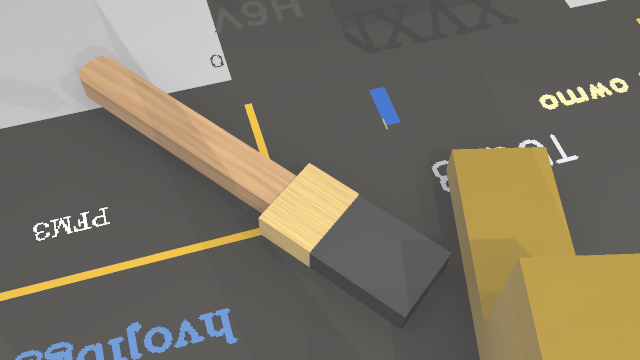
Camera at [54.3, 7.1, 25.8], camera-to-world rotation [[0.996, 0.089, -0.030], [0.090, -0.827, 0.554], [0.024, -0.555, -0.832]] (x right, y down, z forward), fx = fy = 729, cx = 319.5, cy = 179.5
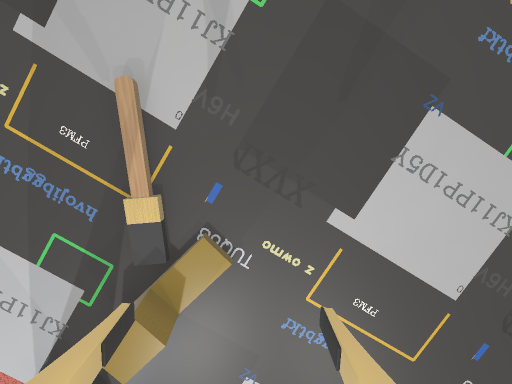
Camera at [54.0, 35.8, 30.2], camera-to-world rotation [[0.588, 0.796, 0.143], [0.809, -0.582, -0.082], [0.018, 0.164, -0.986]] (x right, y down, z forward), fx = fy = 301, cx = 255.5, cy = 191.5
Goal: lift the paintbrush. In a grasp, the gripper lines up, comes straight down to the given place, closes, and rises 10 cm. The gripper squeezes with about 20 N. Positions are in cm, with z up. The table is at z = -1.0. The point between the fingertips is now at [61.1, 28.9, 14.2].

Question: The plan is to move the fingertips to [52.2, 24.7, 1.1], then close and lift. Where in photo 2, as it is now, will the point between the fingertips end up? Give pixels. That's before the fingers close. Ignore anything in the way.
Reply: [148, 194]

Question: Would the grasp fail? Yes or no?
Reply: Yes

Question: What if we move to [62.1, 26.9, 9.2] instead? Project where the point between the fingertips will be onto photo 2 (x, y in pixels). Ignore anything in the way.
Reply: [218, 301]

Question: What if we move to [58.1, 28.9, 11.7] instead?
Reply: [202, 257]

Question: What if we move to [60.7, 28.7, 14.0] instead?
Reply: [220, 308]

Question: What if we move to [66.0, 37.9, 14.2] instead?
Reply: [403, 291]

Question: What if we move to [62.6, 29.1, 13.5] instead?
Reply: [245, 324]

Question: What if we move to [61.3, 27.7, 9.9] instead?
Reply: [220, 291]

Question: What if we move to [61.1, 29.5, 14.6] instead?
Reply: [236, 311]
